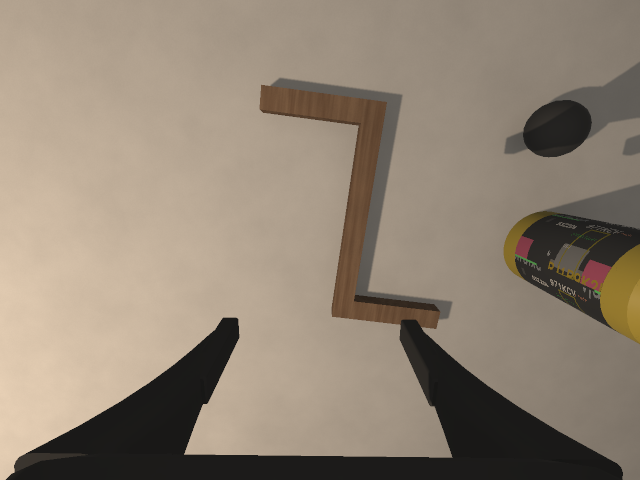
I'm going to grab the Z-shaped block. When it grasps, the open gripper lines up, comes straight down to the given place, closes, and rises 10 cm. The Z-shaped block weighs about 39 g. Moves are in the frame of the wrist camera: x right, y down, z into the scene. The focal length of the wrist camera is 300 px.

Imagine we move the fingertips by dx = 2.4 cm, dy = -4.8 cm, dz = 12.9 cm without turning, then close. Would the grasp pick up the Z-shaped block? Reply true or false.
true

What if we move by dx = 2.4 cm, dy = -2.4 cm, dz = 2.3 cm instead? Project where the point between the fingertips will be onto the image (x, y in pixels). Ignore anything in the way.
[377, 254]

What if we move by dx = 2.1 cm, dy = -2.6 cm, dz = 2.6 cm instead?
[369, 251]

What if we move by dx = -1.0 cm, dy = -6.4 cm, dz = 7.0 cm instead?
[302, 180]
